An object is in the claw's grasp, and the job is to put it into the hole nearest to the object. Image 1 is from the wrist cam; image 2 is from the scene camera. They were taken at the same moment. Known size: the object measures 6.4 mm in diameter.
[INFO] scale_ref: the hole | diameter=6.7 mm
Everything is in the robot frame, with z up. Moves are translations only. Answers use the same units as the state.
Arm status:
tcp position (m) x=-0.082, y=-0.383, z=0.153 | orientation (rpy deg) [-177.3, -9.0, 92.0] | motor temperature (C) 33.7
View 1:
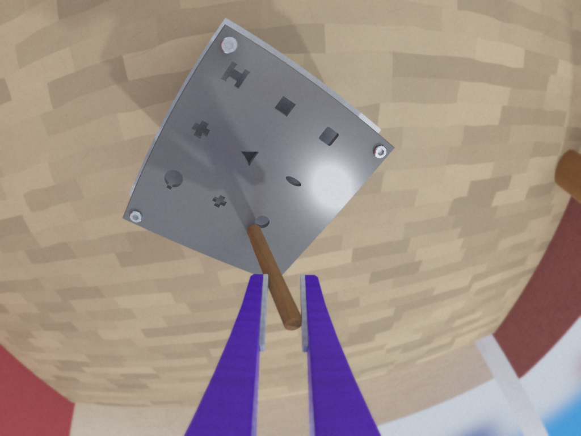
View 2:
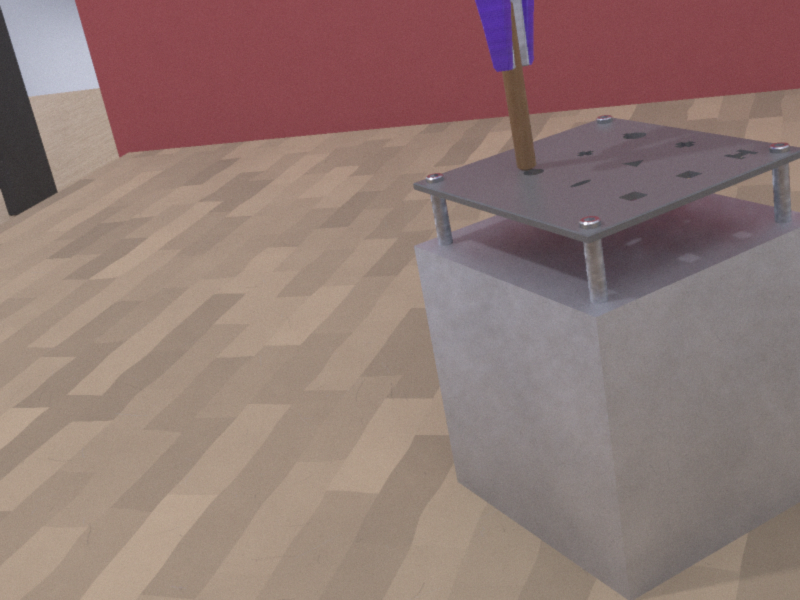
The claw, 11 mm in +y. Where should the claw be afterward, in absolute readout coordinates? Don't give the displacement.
x=-0.082, y=-0.372, z=0.153
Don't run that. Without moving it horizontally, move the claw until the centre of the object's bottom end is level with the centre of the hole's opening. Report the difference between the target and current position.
x=0.000, y=0.000, z=-0.001
